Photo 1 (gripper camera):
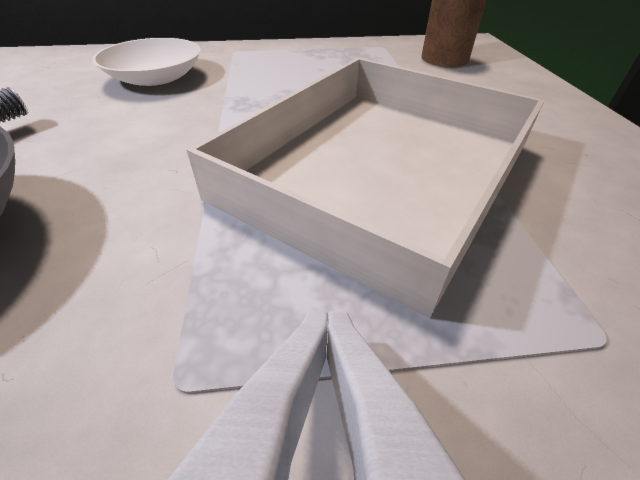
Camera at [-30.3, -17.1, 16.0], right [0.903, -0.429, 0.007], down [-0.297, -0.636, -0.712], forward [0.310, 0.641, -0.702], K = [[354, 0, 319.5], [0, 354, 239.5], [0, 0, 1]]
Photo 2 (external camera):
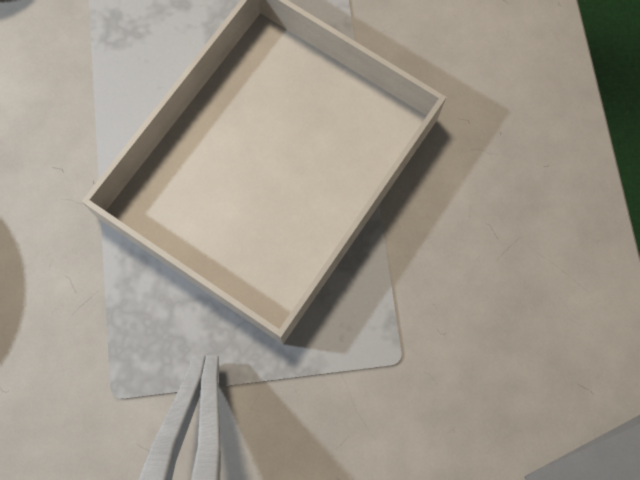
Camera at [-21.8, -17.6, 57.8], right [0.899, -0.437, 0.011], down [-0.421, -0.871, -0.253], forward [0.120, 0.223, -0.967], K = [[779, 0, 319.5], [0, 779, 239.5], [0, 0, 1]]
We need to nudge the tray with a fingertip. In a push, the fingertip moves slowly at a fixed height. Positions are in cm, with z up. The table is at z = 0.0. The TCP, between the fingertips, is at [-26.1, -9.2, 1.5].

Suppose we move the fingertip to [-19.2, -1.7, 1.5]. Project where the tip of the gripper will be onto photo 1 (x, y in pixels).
[371, 197]

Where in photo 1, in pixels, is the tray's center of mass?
[381, 157]

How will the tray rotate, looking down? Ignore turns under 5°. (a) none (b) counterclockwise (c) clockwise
a

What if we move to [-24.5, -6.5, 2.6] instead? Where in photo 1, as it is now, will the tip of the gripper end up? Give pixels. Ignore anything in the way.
[332, 260]

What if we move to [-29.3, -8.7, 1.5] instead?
[258, 344]

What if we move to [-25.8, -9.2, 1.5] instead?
[333, 324]

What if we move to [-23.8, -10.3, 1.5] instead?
[381, 327]

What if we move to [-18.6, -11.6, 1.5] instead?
[488, 308]
